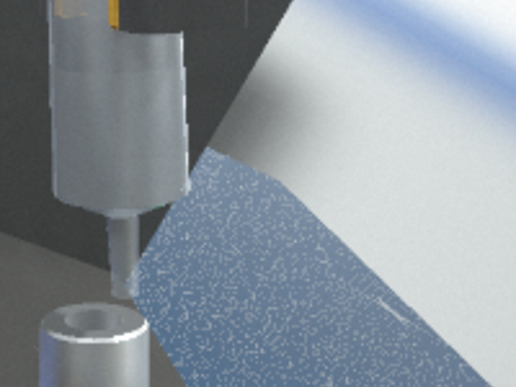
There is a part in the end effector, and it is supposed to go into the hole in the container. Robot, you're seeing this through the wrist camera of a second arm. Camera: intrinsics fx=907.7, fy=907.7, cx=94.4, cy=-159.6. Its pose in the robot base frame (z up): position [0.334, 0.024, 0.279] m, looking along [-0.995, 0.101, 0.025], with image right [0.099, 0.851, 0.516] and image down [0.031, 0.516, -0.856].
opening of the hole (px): [94, 319]
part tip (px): [125, 294]
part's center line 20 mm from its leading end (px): [119, 133]
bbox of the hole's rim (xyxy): [64, 309, 123, 330]
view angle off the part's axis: 70°
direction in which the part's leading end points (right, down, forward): [0.04, 0.99, -0.11]
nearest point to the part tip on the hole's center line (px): [94, 290]
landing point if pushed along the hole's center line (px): [125, 324]
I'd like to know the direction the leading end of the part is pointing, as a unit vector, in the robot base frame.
[0.14, 0.53, -0.83]
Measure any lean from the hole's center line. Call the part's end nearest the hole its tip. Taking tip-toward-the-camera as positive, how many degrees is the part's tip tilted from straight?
-4 degrees
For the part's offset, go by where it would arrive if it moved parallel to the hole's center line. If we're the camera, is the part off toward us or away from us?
toward us
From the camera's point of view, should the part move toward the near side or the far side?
Toward the far side.
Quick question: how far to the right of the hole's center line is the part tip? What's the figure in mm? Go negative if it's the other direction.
4.0
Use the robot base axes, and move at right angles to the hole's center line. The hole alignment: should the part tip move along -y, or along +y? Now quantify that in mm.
3.1 mm -y
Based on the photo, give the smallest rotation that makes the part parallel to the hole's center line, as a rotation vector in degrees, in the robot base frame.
[-2, -3, -2]
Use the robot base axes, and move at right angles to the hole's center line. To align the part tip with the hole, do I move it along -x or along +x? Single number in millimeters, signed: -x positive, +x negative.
1.9
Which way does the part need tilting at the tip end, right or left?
Left
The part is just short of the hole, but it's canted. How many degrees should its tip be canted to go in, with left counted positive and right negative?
+2°
